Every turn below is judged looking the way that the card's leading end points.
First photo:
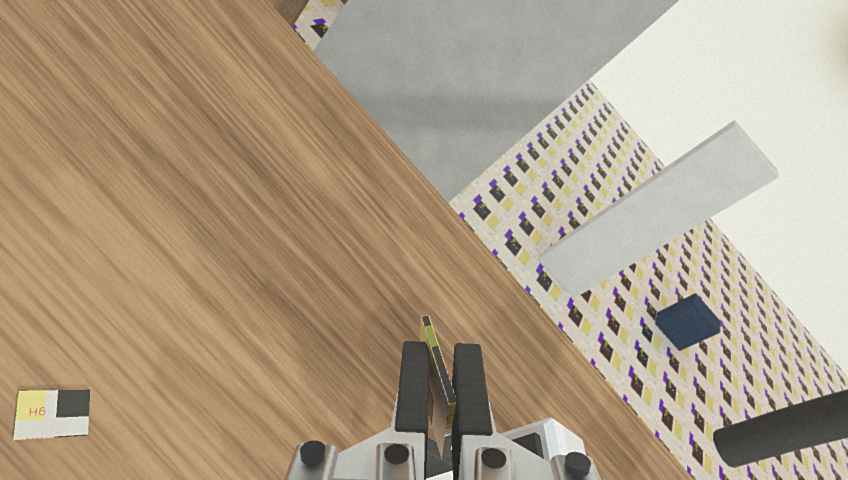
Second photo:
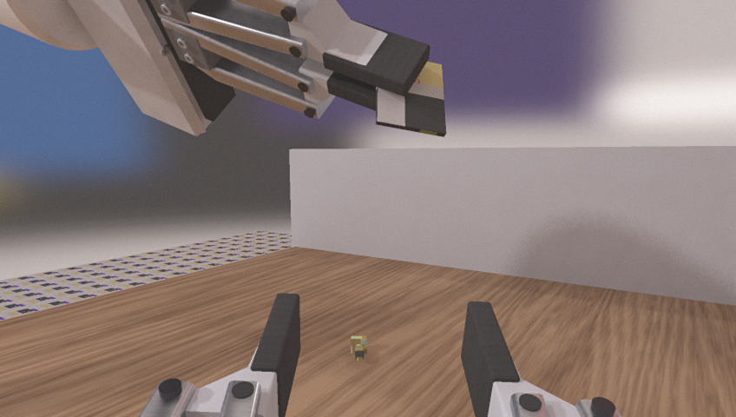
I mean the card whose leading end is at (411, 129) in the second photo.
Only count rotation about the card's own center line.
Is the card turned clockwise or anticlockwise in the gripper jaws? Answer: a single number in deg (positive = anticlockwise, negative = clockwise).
17
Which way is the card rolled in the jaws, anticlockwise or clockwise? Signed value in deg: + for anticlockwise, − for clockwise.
17
